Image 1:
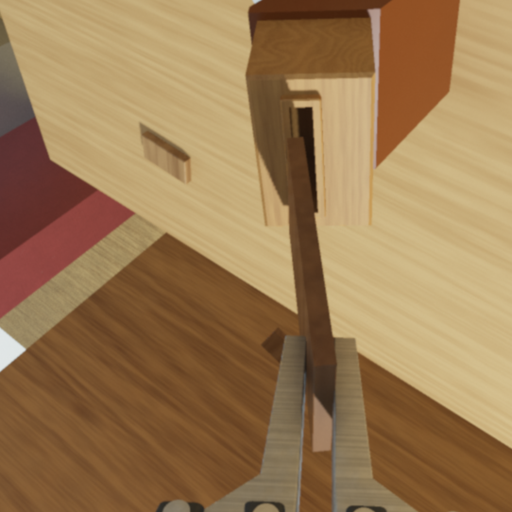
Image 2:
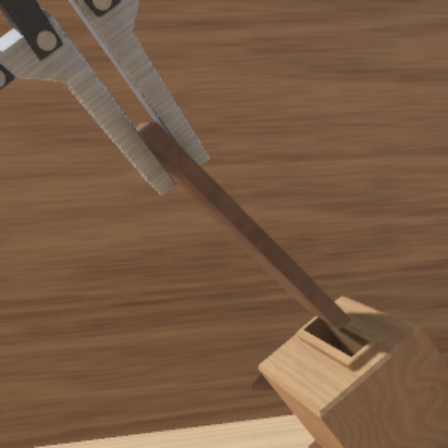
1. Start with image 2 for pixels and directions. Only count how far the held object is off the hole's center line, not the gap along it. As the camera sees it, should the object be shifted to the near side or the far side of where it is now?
the near side
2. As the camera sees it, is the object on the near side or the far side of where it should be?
the far side
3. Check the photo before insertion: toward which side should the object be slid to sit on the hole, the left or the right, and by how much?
The left, 2.0 mm
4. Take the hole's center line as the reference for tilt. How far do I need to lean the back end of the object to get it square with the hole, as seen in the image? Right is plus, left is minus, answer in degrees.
8.2°
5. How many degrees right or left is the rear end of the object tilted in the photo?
8.2° left.
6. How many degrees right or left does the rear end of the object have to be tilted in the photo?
8.2° right.
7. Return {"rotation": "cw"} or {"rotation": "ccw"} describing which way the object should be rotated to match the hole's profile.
{"rotation": "ccw"}
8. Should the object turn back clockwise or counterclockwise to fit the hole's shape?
counterclockwise
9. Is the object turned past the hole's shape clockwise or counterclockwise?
clockwise
